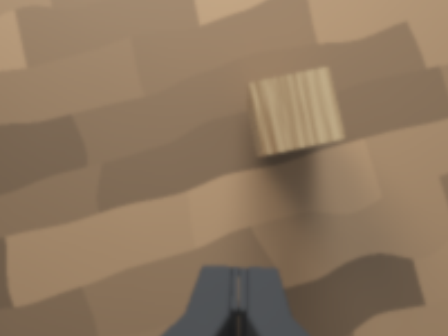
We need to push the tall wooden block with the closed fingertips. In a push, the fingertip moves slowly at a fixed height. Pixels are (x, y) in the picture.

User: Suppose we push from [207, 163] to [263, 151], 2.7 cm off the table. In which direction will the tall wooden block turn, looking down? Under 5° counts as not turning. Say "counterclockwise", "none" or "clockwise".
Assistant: counterclockwise
